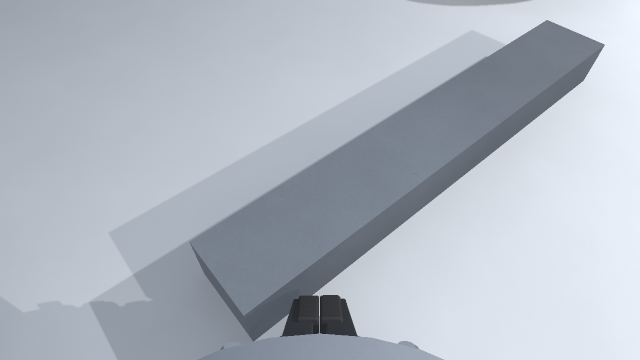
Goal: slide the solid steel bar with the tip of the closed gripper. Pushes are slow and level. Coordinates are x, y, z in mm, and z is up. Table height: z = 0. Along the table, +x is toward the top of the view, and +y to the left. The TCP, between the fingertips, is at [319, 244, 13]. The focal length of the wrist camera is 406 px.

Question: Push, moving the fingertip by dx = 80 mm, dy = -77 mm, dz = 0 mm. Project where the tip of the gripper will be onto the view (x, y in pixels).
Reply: [486, 150]

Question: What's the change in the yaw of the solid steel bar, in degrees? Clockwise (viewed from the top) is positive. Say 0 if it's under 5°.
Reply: 0
